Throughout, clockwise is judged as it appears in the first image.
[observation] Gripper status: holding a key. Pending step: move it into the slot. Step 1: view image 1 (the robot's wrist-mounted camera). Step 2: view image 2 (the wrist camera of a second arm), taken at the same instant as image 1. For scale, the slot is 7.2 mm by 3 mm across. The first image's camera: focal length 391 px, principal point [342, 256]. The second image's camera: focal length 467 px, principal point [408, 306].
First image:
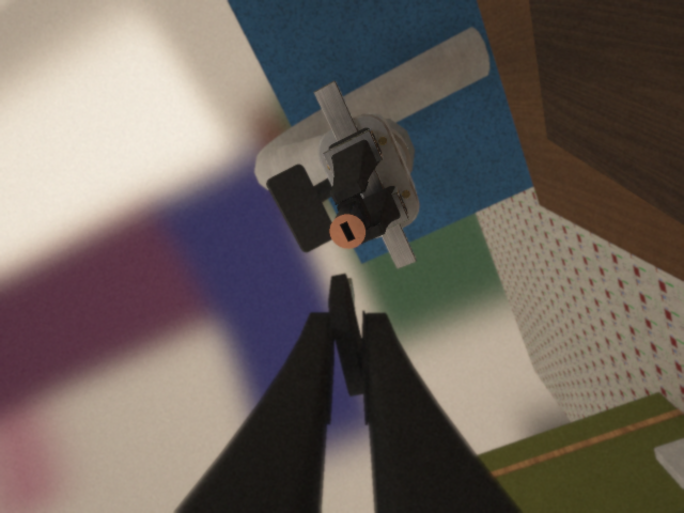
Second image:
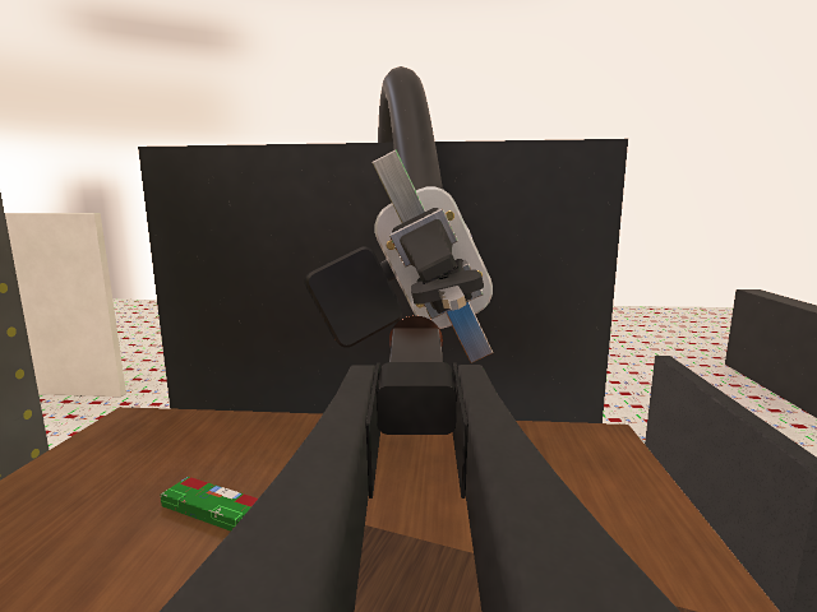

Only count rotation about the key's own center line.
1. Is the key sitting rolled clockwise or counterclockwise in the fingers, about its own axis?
counterclockwise
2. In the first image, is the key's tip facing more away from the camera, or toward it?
away
